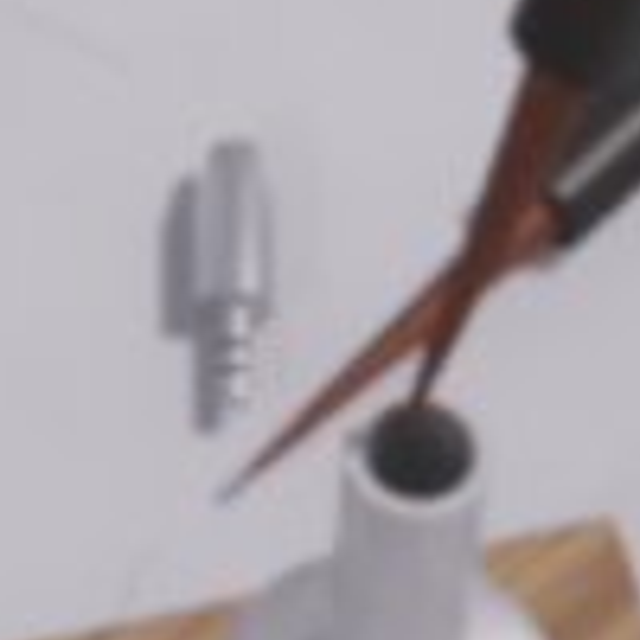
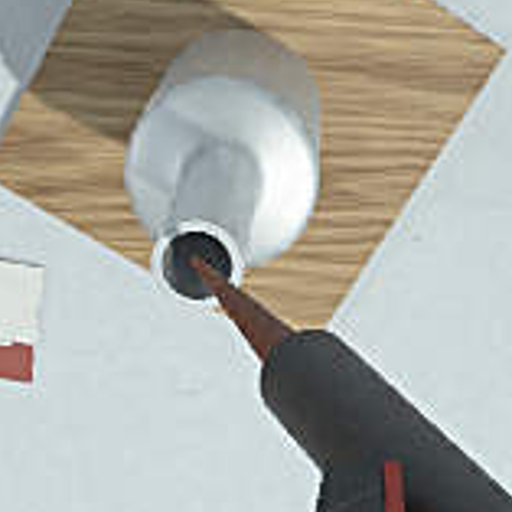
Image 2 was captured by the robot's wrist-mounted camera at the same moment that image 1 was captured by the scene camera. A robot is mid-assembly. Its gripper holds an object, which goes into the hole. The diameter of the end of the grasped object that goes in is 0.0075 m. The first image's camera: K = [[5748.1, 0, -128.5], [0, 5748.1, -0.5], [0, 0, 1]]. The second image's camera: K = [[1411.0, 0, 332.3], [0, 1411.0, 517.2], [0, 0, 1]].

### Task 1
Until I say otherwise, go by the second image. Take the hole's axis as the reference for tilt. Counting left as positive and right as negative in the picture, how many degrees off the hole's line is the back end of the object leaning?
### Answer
-20°

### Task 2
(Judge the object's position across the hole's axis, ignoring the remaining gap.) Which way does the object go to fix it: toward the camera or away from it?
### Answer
Away from the camera, 2 mm.
